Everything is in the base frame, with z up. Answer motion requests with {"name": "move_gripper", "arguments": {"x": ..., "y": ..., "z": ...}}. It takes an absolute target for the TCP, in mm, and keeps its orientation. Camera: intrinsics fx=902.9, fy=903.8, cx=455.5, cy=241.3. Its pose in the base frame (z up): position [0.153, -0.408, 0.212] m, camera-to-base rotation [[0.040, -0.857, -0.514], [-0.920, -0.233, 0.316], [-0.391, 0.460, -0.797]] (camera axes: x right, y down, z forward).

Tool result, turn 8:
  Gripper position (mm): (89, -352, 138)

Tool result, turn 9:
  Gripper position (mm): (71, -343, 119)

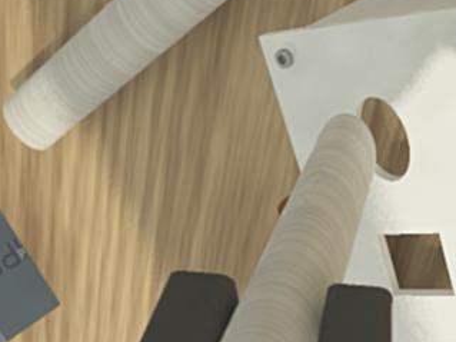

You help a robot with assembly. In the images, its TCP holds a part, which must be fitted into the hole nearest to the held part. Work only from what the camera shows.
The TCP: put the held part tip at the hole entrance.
{"name": "move_gripper", "arguments": {"x": 72, "y": -346, "z": 108}}
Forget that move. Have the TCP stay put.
{"name": "move_gripper", "arguments": {"x": 71, "y": -343, "z": 119}}
